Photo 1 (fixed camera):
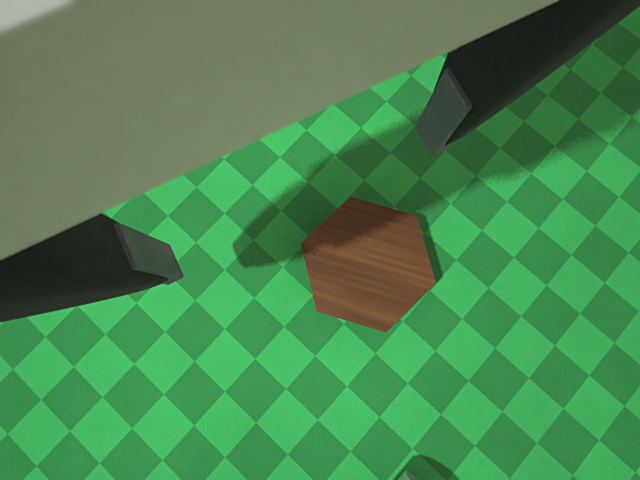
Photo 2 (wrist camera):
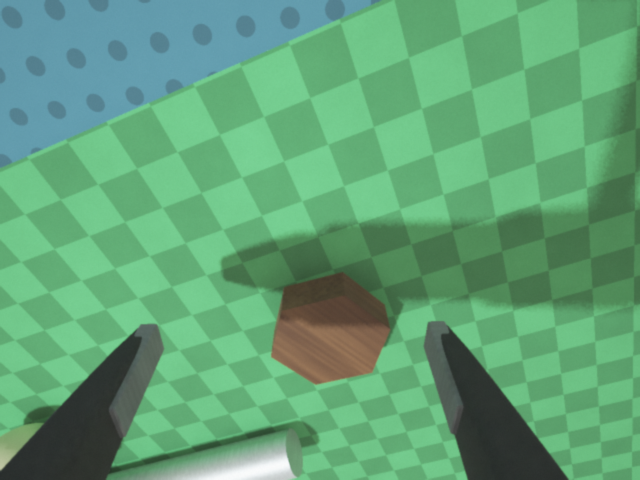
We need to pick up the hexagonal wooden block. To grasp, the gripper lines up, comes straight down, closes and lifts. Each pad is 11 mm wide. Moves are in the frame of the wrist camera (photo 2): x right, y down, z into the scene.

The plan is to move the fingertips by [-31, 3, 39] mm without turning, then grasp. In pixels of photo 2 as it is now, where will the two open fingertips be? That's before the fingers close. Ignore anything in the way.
[129, 324] and [340, 322]

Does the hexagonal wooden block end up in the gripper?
No.

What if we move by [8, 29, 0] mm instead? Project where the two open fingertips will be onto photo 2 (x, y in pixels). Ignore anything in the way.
[182, 411] and [446, 409]

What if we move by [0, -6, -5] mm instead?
[156, 322] and [428, 320]

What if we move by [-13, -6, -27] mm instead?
[88, 336] and [407, 333]
